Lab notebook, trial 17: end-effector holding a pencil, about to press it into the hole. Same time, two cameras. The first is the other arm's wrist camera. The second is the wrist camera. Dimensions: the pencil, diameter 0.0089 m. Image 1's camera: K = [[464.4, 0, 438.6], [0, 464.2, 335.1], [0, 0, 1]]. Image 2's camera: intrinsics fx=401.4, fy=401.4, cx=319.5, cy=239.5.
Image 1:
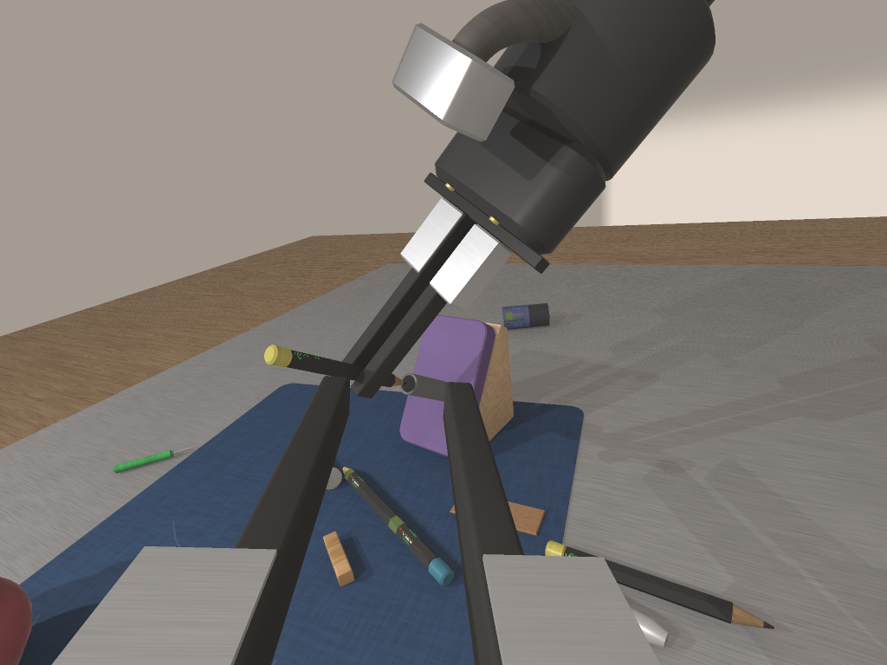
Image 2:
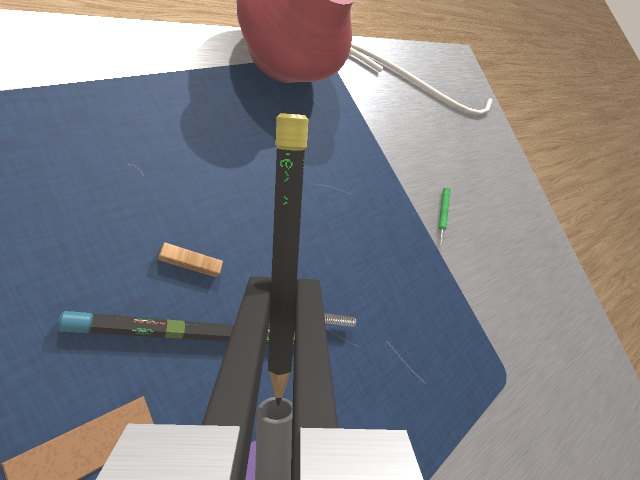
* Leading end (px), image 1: (405, 383)
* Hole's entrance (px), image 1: (408, 383)
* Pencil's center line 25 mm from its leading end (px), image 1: (377, 377)
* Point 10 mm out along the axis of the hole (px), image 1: (397, 381)
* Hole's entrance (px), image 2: (276, 408)
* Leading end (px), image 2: (278, 404)
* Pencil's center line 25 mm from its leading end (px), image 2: (281, 339)
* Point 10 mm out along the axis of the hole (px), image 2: (277, 383)
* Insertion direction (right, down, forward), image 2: [-0.07, 0.96, 0.27]
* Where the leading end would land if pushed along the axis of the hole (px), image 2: (278, 407)
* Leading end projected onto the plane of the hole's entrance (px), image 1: (407, 383)
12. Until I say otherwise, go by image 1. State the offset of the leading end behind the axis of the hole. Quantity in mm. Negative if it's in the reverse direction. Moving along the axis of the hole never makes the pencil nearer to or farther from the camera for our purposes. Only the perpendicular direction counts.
0.7
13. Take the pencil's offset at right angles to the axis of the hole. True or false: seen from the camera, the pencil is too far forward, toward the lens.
False
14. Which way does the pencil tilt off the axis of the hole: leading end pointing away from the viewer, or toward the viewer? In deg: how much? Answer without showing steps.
0°
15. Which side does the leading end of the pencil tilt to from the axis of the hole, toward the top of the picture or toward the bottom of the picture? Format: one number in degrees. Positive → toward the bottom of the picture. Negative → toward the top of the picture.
0
